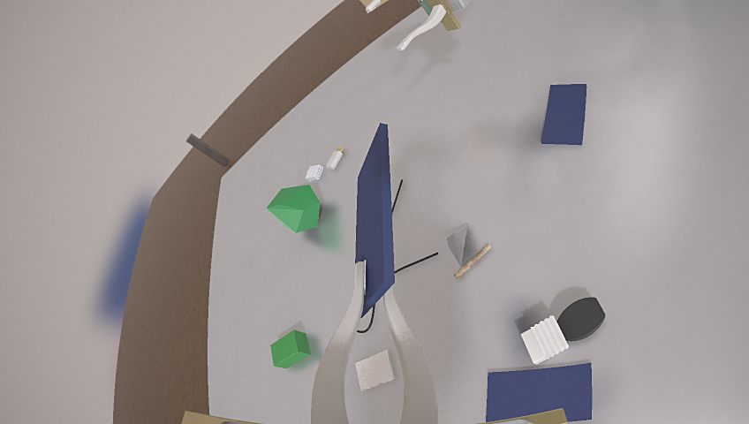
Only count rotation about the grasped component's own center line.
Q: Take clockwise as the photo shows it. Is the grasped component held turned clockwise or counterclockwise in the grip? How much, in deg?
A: 16.9° clockwise
